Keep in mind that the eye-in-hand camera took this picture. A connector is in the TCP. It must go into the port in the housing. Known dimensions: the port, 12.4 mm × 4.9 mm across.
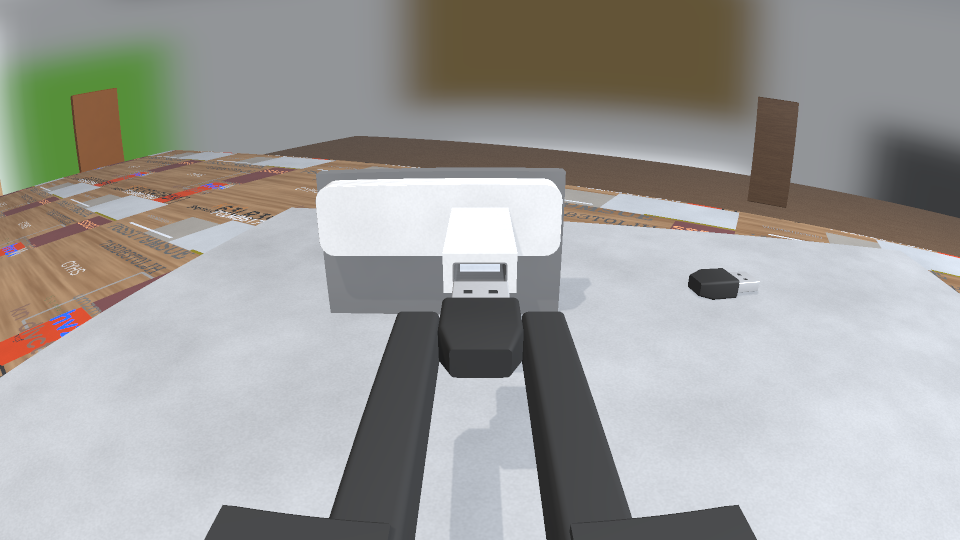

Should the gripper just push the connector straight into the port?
Yes. It's lined up and straight, so slide it straight in.
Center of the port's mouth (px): [479, 273]
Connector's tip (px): [480, 290]
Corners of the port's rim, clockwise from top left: [453, 263], [505, 263], [505, 282], [454, 282]
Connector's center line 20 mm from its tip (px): [480, 334]
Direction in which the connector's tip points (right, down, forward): [0.00, -0.36, 0.93]
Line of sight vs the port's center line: 22.3°
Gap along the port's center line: 9.9 mm
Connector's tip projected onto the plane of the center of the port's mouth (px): [480, 273]
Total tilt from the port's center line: 0.2°
